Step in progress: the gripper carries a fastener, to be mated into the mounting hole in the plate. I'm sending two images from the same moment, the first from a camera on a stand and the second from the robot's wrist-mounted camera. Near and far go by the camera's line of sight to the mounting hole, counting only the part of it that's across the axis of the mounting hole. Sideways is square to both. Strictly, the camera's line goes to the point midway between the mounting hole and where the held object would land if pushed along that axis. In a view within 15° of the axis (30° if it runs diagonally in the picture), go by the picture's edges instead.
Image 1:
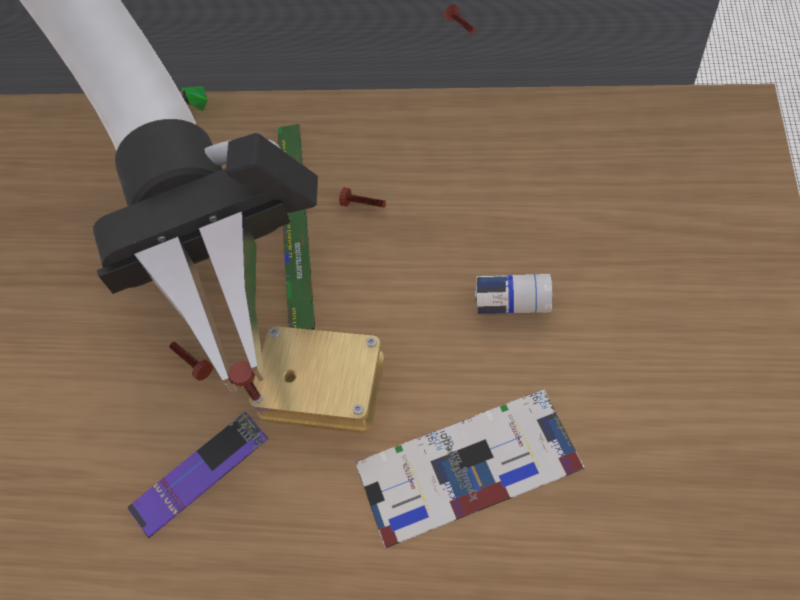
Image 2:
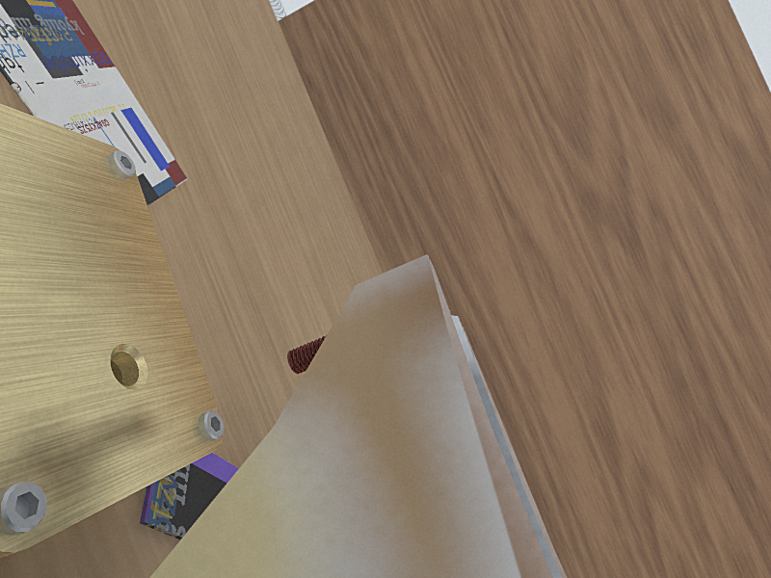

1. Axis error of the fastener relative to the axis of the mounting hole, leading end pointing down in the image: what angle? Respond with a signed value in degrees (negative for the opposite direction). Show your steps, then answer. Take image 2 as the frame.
Leading end at (293, 362)
10 mm back along its center line: (331, 347)
If it were straight, that would be at (331, 347)
The difference has a component of 0.4 px up in the image
At about 4.38 px/mm, that's 0.4 / 4.38 = 0.1 mm
Its rear end leans asin(0.1 / 10) = 1° that way, so its leading end points down in the image
So: 1

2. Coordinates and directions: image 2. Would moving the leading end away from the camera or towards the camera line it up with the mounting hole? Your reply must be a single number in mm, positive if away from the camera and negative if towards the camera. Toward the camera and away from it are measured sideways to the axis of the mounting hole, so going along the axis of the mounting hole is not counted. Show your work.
Image 2: leading end at (293, 362), mounting hole at (129, 366)
Image 1: leading end at (255, 396), mounting hole at (289, 376)
Let g be the gap along the axis, d the offset away from image 2's camera, and s the offset downward in image 2
s ≈ 12.8 mm
In image 2 it looks 31.2 mm out along the axis: 0.77 g + 0.63 d - 0.05 s = 31.2
In image 1 it looks -1.2 mm out along the axis: 0.48 g - 0.74 d + 0.47 s = -1.2
Solving: g = 21.8 mm, d = 23.9 mm
So: -23.9

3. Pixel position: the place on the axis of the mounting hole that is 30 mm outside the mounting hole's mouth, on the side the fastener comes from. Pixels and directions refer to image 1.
(278, 355)

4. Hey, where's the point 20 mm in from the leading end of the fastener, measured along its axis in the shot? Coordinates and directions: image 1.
(247, 382)

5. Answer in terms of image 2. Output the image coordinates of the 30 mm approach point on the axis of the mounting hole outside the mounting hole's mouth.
(258, 310)

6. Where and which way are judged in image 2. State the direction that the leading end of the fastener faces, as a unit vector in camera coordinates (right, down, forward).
[-0.89, 0.39, 0.22]

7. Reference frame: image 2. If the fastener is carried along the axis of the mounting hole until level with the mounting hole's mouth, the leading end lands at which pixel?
(216, 393)

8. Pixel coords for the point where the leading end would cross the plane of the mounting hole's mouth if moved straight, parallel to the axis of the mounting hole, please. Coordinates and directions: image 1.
(264, 410)
